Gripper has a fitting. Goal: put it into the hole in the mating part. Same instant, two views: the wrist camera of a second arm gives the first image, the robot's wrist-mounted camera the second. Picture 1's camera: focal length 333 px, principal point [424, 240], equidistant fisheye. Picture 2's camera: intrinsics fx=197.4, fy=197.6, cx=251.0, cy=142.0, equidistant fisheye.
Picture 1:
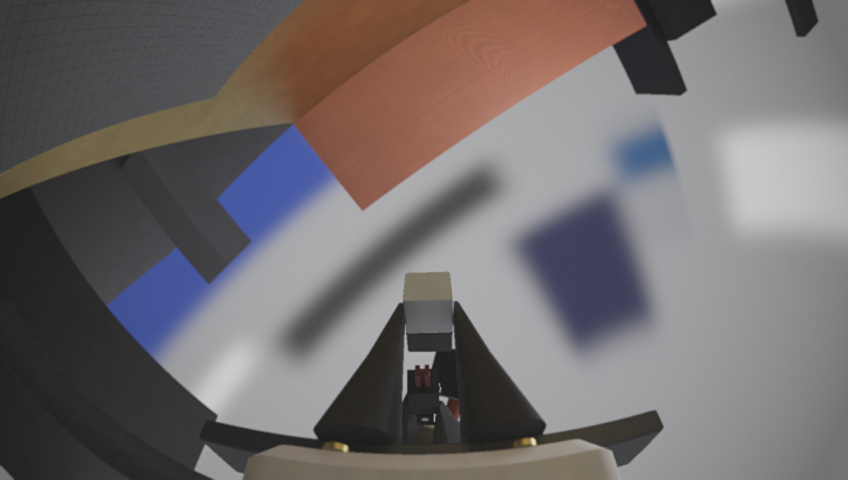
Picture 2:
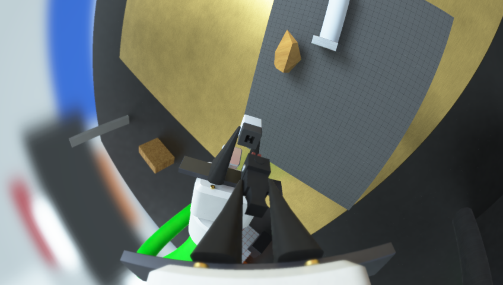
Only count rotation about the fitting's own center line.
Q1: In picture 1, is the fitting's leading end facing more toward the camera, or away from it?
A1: toward
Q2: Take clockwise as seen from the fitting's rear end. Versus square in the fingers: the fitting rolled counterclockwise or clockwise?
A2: clockwise
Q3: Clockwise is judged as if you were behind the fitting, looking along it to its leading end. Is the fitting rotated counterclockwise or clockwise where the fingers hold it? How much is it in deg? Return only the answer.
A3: clockwise, 23 degrees
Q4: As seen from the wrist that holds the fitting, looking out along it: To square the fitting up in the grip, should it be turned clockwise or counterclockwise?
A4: counterclockwise
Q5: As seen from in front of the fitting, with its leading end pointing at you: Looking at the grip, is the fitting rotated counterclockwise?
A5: yes
